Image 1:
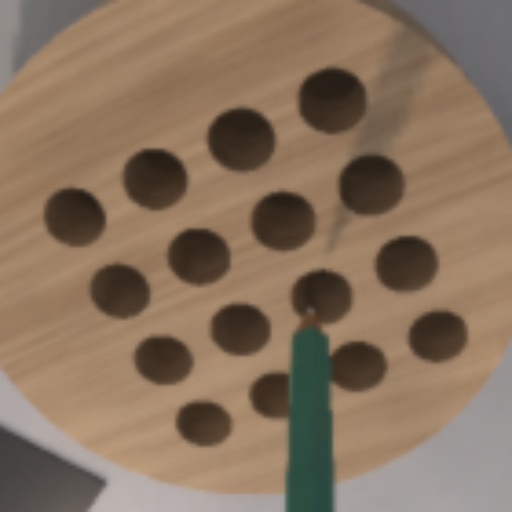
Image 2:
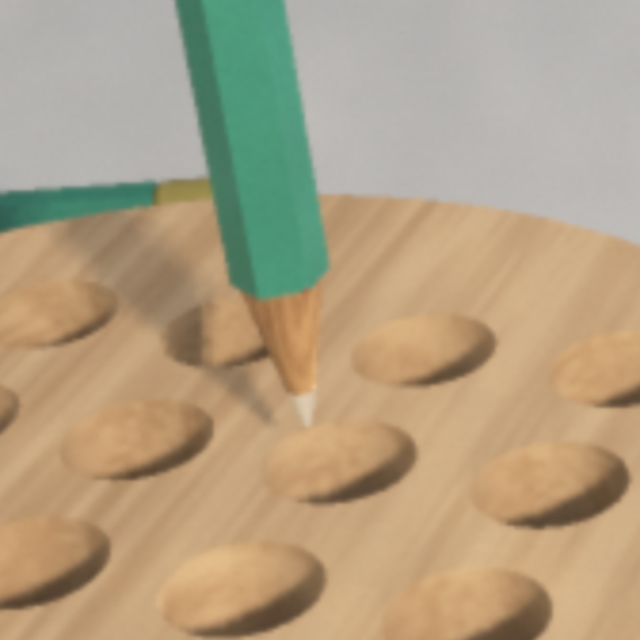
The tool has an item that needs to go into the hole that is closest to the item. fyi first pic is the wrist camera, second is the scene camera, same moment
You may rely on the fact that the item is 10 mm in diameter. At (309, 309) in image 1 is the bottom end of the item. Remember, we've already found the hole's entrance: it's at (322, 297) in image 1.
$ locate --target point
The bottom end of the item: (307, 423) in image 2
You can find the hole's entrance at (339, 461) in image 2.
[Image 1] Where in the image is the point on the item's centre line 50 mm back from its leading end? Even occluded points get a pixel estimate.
(309, 426)
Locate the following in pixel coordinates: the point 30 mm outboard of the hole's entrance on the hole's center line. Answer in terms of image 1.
(323, 359)
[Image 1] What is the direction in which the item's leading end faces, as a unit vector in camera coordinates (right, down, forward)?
[0.00, -0.54, 0.84]
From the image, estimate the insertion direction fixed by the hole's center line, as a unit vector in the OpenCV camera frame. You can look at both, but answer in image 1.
[0.00, -0.54, 0.84]
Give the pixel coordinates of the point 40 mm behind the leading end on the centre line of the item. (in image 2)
(241, 63)
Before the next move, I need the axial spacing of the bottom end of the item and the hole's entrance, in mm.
6.2 mm
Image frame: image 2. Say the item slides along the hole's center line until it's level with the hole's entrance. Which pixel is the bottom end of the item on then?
(316, 474)
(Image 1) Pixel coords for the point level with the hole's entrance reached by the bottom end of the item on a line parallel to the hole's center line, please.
(309, 297)
